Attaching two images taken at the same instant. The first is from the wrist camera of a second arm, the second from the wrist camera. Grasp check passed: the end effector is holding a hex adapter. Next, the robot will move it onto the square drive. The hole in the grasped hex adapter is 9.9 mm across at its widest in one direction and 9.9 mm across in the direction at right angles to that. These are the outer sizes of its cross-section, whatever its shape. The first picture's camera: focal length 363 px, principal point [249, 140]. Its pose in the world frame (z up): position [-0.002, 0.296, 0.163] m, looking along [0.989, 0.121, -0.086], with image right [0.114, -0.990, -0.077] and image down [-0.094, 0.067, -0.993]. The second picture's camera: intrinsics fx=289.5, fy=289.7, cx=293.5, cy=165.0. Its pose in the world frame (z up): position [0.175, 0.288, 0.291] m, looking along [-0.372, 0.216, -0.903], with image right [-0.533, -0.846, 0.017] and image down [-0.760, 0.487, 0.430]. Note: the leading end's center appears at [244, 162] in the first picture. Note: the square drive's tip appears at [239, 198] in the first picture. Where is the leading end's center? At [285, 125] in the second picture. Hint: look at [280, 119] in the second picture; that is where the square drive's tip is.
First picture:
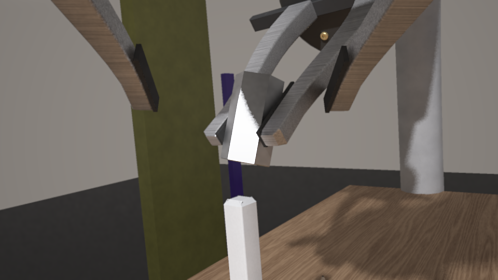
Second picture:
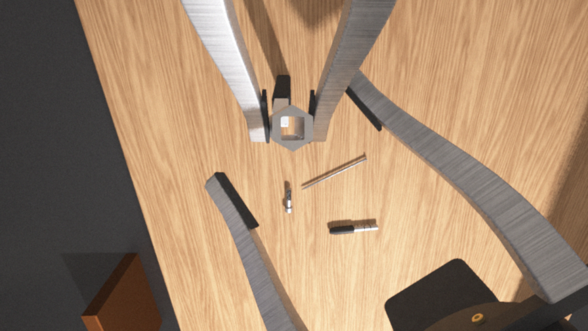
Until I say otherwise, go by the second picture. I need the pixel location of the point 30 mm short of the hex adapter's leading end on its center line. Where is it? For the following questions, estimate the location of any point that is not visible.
[291, 128]
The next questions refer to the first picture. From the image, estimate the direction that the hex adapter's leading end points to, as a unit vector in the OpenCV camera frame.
[-0.18, 0.98, -0.05]
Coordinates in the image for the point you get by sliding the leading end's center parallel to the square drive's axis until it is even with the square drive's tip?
[247, 198]
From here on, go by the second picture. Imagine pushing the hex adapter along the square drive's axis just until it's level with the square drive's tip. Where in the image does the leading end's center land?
[285, 117]
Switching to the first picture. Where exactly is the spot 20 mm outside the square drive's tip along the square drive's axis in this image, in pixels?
[235, 147]
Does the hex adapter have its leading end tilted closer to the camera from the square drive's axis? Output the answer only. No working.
yes
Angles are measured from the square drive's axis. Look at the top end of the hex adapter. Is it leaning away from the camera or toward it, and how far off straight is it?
Away from the camera, 8 degrees
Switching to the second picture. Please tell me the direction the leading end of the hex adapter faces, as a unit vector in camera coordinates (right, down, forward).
[-0.13, -0.17, 0.98]
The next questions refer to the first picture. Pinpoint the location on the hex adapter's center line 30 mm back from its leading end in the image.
[258, 87]
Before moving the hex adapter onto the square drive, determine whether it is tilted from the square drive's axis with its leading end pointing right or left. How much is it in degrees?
left, 15°
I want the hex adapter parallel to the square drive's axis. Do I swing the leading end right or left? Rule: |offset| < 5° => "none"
right
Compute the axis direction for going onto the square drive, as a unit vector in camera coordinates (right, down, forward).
[0.08, 0.99, 0.09]
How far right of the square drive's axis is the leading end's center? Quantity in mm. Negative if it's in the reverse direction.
3.0
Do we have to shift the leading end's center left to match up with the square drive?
yes
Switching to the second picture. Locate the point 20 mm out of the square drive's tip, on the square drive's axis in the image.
[279, 131]
